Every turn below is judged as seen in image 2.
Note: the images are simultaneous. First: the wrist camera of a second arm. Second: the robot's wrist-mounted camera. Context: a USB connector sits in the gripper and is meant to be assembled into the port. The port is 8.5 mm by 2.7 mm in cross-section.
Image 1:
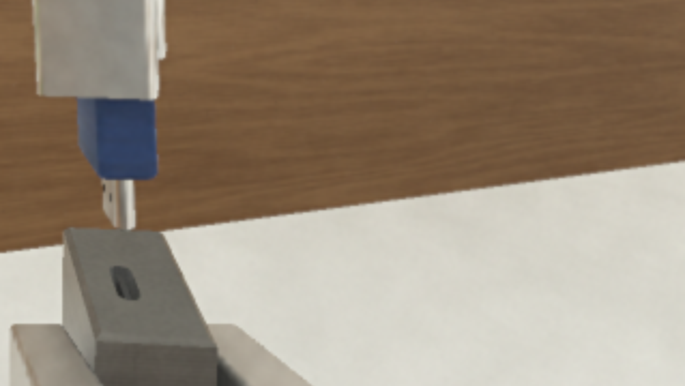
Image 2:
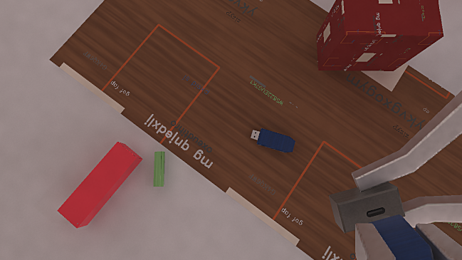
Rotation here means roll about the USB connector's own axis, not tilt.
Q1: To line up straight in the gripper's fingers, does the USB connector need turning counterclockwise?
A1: No

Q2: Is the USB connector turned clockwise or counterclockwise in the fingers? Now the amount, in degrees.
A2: Counterclockwise, 16.0 degrees

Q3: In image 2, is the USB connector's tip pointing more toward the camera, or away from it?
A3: Away
